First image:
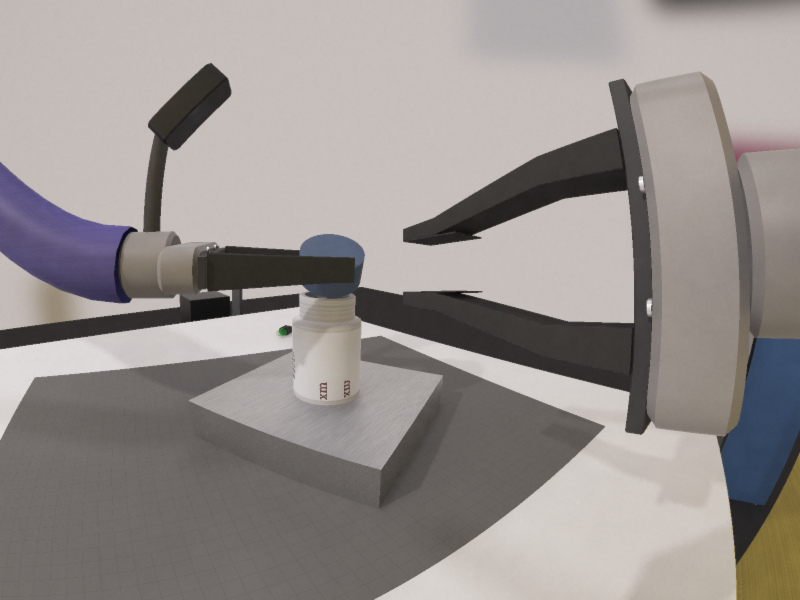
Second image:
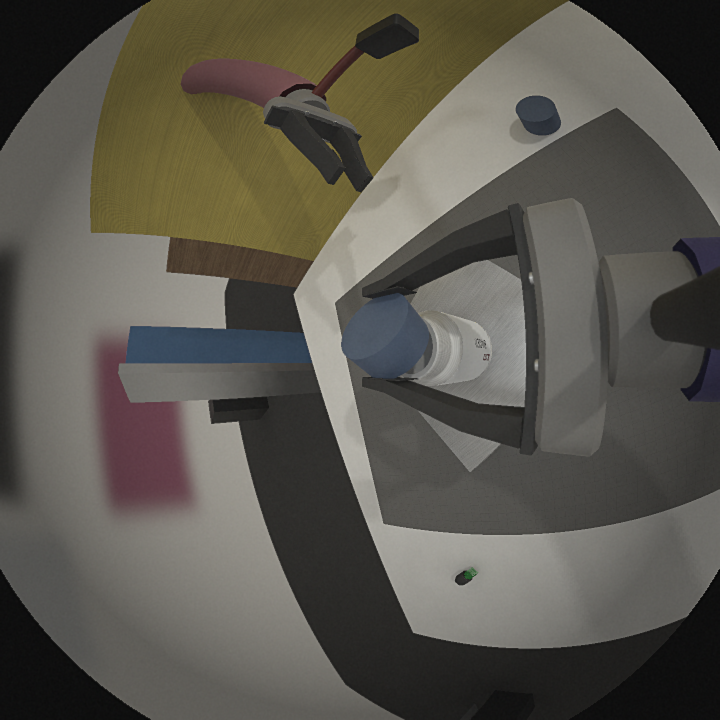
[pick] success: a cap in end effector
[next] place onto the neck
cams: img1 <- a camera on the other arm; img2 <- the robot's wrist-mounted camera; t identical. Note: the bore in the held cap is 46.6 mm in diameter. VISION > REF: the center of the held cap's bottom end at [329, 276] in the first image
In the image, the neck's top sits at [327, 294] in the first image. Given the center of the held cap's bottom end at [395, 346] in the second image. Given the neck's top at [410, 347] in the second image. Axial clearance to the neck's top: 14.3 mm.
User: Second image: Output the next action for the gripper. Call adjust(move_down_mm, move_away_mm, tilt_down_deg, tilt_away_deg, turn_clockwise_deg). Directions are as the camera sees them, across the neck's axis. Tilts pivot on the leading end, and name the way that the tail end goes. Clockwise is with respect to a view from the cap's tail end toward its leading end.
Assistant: adjust(-0.4, -1.2, 31, -1, 0)
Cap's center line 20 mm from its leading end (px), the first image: [331, 256]
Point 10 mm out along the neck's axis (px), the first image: [327, 282]
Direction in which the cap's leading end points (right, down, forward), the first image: [-0.20, 0.74, 0.64]
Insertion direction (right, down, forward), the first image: [-0.06, 0.98, 0.18]
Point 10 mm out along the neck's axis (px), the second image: [400, 346]
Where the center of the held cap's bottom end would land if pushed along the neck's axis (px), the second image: [408, 347]
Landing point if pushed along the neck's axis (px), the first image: [329, 294]
